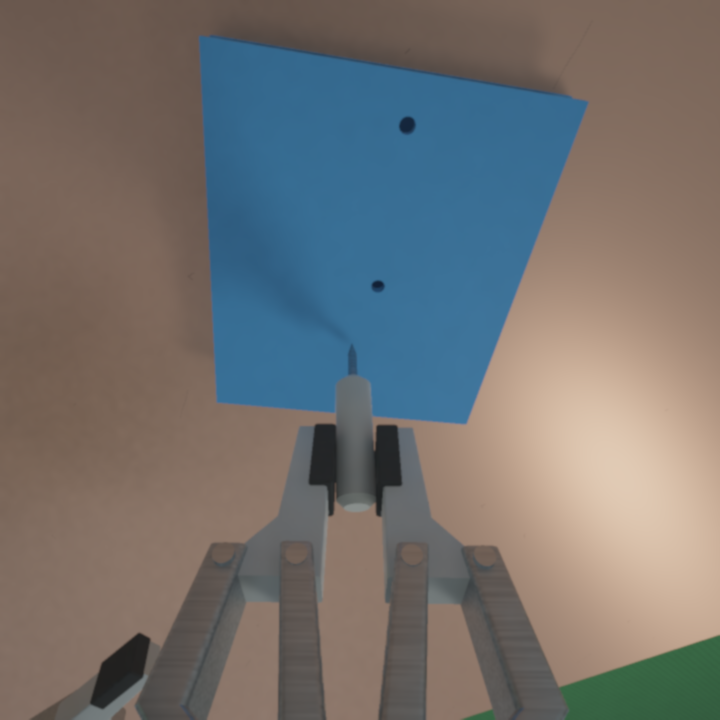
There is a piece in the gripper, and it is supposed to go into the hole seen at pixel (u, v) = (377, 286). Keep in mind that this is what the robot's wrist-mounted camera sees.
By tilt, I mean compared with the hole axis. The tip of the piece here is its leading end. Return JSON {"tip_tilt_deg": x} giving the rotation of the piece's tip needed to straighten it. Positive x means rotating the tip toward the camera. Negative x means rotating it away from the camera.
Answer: {"tip_tilt_deg": -18}
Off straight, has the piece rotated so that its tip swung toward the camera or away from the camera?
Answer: Toward the camera
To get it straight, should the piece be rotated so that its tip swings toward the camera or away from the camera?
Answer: Away from the camera
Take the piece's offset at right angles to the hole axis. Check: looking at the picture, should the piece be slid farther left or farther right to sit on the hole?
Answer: Farther right
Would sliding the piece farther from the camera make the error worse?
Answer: Yes
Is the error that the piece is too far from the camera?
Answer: Yes
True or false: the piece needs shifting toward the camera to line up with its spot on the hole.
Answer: True
